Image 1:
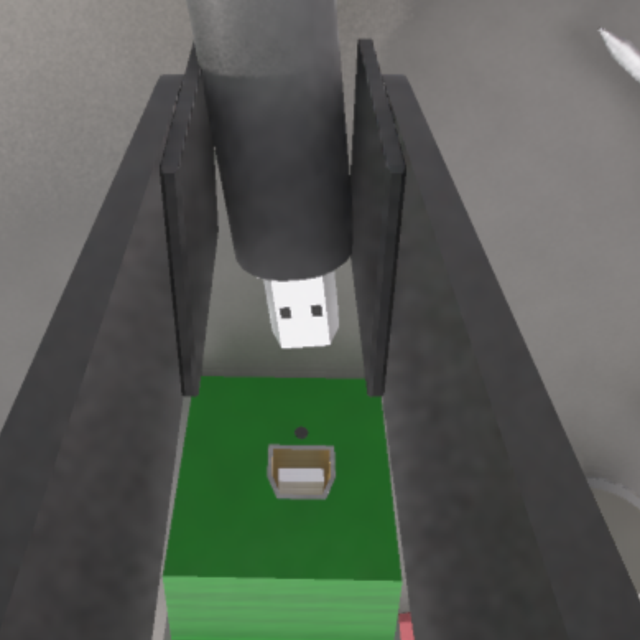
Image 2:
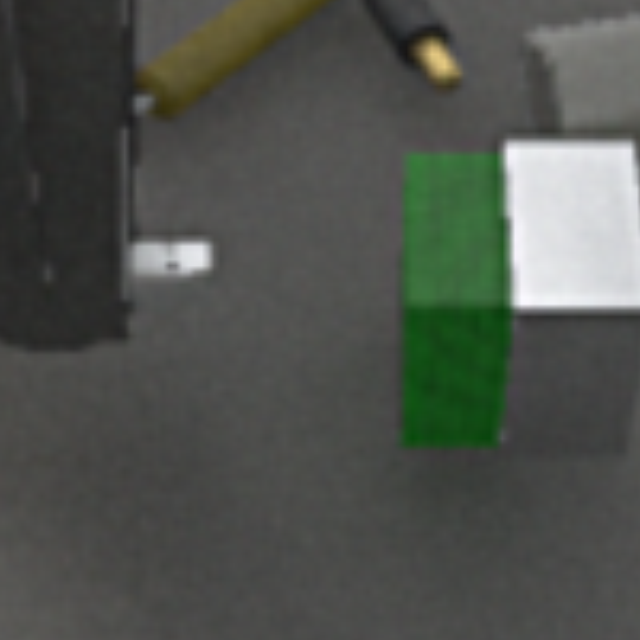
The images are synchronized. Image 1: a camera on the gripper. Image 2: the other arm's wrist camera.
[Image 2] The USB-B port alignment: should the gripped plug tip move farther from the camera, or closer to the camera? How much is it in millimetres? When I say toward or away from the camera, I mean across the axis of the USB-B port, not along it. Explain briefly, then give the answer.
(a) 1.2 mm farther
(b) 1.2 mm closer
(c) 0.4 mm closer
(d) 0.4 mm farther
Image 2: tip at (209, 272), USB-B port at (403, 285)
Image 1: tip at (305, 325), USB-B port at (301, 471)
Let g be the gap along the axis, d the offset away from image 2's camera, and s the offset downward in image 2
s ≈ -1.3 mm
In image 2 it looks 29.2 mm out along the axis: 1.0 g + 0.03 d = 29.2
In image 1 it looks 0.2 mm across the axis (right is positive): 0.65 d - 0.76 s = 0.2
Solving: g = 29.2 mm, d = -1.2 mm
=> a

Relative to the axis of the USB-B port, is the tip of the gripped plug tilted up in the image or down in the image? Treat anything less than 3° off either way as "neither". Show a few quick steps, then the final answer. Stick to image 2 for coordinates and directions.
Tip at (209, 272)
10 mm back along its center line: (143, 274)
If it were straight, that would be at (143, 270)
The difference has a component of 4.4 px down in the image
At about 6.59 px/mm, that's 4.4 / 6.59 = 0.7 mm
Its tail end leans asin(0.7 / 10) = 4° that way, so its tip points up in the image
=> Up

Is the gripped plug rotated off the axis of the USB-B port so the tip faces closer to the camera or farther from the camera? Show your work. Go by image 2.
If it were straight, the gripped plug would be seen about 94° from end-on
It's seen about 88° from end-on
Its tail end leans 94 - 88 = 6° closer to the camera, so its tip points farther from the camera
=> Farther
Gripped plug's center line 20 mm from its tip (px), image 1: (287, 188)
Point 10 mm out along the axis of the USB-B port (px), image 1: (302, 423)
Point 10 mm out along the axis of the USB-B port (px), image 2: (337, 284)
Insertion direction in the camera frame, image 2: [1.00, 0.02, 0.01]
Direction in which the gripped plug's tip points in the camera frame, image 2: [0.99, -0.03, 0.12]
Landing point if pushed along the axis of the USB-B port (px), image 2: (403, 276)
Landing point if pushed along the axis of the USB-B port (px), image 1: (302, 482)
